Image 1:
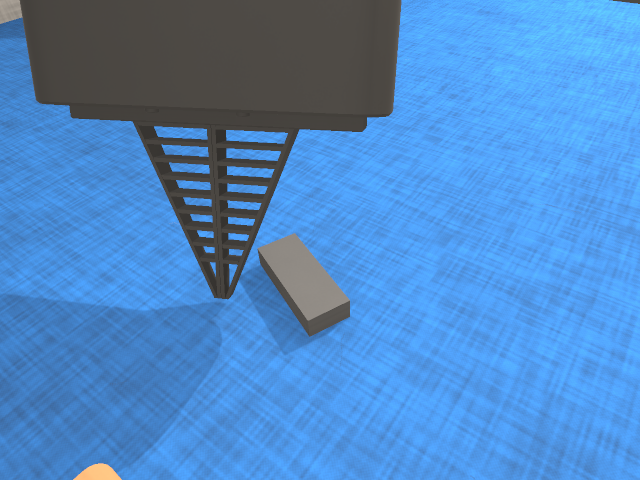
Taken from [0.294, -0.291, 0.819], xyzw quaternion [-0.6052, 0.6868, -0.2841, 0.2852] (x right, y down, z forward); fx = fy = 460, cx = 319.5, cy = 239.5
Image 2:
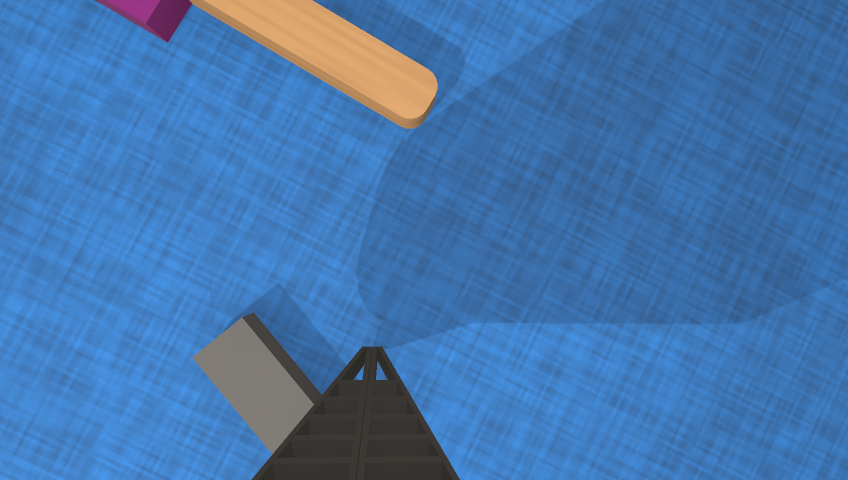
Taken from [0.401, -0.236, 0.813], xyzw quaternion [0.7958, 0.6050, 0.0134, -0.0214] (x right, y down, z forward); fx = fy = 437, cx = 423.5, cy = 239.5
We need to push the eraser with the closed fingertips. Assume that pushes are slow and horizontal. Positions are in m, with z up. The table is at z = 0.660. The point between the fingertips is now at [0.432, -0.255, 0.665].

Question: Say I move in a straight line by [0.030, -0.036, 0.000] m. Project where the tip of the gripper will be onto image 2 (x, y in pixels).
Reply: [293, 469]

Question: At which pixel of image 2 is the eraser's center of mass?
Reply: [272, 391]

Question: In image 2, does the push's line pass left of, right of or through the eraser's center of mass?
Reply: Right of it

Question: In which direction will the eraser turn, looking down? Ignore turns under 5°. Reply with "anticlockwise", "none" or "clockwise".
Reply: clockwise

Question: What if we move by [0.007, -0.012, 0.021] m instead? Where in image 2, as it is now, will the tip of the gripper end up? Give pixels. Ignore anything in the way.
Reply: [332, 405]

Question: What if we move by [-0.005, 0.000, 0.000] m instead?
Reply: [368, 339]
